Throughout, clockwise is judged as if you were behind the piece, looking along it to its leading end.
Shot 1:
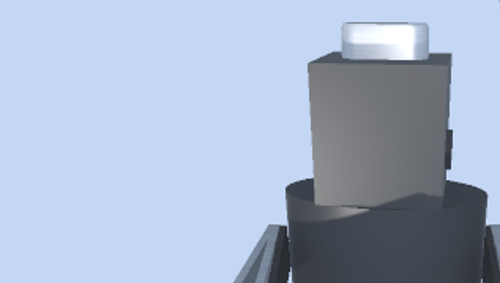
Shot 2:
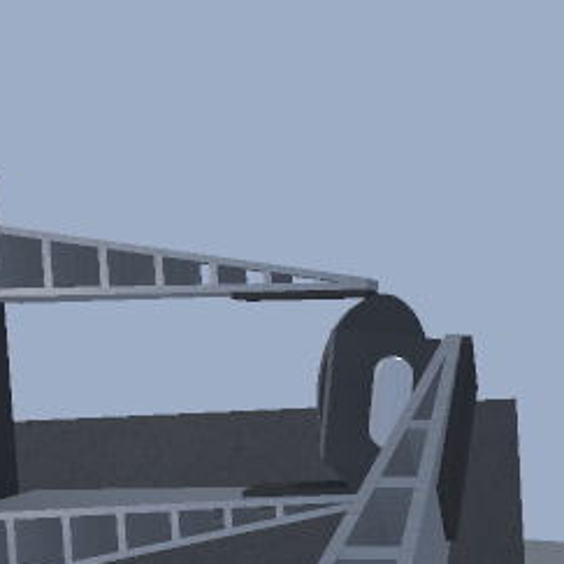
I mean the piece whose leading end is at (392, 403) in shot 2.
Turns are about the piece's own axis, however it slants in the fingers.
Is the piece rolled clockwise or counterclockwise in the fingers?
counterclockwise
